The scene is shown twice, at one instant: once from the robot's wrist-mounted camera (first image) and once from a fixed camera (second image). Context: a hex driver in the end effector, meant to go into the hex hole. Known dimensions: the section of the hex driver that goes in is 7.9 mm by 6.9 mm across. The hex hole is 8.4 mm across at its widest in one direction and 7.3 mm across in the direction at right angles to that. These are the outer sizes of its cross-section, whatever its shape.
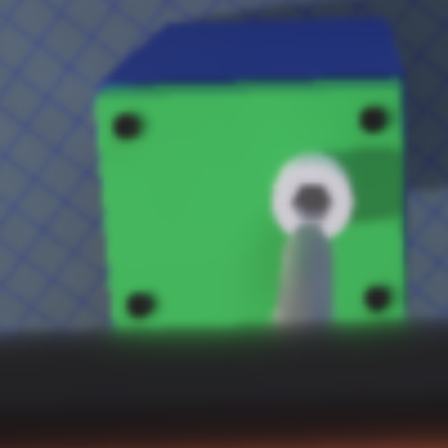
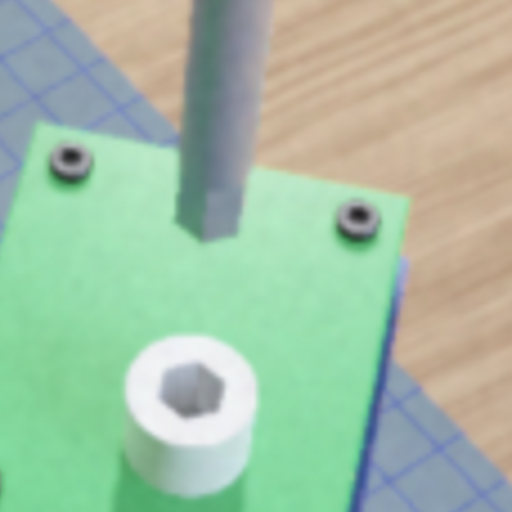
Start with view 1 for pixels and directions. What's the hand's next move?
It's lined up and straight, so push it straight in.
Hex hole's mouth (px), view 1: (312, 202)
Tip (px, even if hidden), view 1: (308, 244)
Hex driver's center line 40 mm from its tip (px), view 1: (305, 311)
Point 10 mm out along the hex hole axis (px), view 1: (311, 214)
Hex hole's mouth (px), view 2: (191, 390)
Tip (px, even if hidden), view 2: (209, 217)
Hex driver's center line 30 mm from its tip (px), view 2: (229, 36)
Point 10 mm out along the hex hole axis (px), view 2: (197, 339)
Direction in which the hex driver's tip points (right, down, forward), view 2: [0.00, 0.63, 0.77]
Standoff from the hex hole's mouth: 32.6 mm
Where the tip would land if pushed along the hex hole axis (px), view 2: (191, 390)
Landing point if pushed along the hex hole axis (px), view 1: (312, 203)
